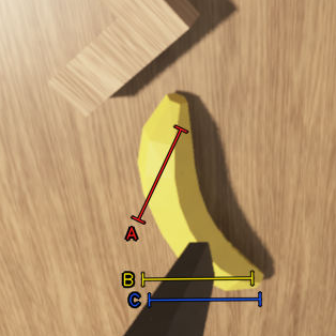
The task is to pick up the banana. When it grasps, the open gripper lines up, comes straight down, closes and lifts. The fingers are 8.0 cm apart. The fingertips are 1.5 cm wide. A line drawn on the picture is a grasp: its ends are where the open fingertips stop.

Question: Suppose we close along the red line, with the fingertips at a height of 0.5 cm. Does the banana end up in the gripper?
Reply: No.
